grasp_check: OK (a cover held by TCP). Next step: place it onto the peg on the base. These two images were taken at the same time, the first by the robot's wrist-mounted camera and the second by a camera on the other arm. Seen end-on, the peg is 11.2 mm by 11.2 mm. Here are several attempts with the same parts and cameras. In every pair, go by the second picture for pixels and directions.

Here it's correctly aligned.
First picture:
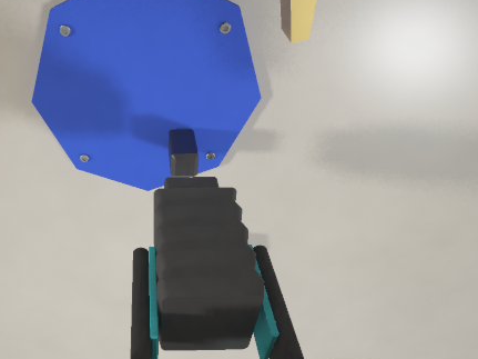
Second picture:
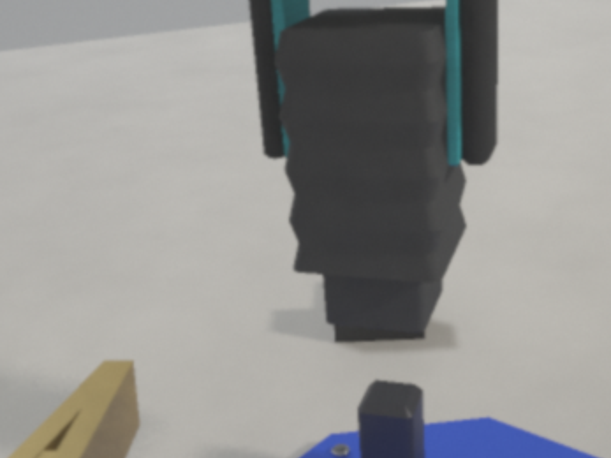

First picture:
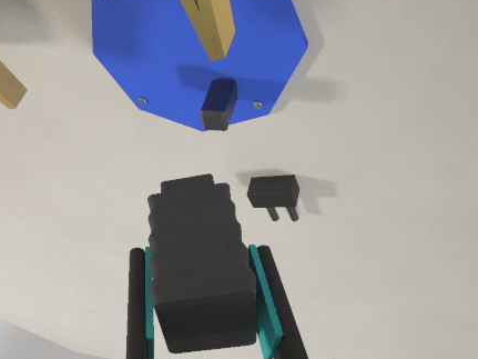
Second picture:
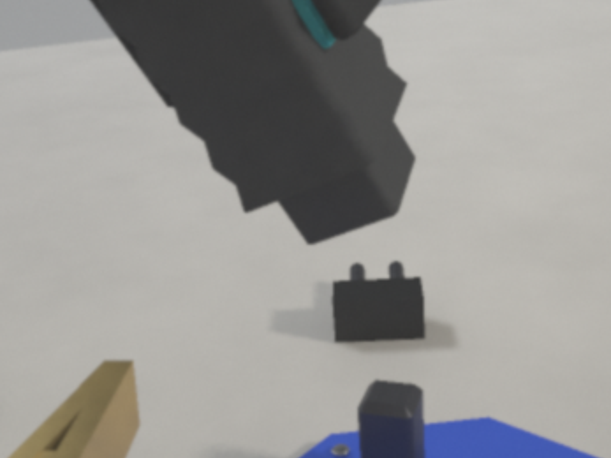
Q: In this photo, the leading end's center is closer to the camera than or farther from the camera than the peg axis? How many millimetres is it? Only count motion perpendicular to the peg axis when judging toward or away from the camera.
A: 3 mm closer

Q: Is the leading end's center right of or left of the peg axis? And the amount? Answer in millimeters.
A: 3 mm left

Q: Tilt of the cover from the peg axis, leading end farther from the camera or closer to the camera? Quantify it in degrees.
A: 8° farther

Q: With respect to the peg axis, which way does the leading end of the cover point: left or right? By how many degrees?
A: 27° right
